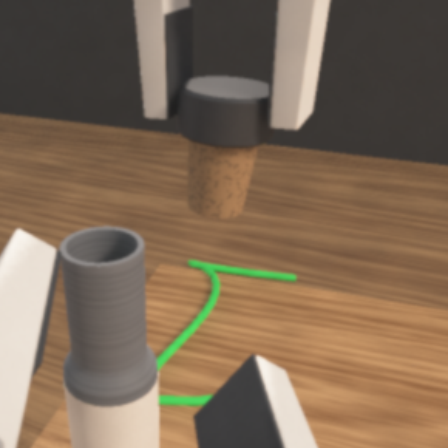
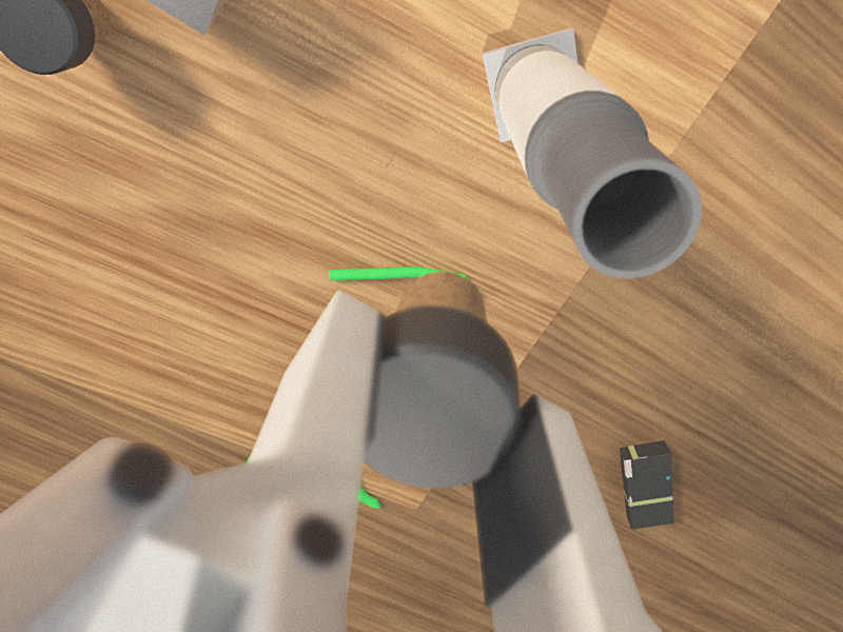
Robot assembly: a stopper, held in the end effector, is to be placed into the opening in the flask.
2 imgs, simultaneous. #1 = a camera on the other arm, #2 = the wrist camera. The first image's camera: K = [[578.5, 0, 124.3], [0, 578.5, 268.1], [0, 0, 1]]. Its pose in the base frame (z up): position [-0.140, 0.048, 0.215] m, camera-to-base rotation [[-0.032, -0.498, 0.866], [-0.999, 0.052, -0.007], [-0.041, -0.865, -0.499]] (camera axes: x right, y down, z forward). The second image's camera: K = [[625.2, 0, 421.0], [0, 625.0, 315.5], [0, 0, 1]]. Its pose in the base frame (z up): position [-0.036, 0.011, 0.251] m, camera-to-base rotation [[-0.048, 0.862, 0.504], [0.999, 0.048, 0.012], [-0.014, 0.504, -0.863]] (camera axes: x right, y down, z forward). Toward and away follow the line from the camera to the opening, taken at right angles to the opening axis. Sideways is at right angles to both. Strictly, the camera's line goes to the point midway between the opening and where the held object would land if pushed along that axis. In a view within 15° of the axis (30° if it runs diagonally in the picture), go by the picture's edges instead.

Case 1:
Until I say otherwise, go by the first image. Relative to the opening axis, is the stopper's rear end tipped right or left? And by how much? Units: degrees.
right, 4 deg

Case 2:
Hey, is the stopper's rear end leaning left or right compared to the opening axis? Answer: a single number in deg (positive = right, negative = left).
4

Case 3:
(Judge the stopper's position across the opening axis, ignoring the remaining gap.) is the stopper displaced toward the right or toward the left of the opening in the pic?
toward the right

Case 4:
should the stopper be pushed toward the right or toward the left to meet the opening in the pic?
toward the left

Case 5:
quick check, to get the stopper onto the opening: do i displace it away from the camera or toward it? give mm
toward the camera, 23.5 mm

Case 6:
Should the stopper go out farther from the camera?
No
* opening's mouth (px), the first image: (101, 245)
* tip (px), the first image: (215, 206)
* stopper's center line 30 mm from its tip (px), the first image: (226, 111)
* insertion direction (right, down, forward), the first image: [0.04, 0.87, 0.50]
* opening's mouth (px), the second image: (636, 222)
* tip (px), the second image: (442, 309)
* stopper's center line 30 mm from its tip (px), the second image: (431, 397)
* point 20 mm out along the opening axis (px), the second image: (671, 268)
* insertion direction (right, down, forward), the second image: [0.01, -0.50, 0.86]
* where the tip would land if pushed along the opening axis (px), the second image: (442, 307)
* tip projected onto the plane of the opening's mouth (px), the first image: (214, 209)
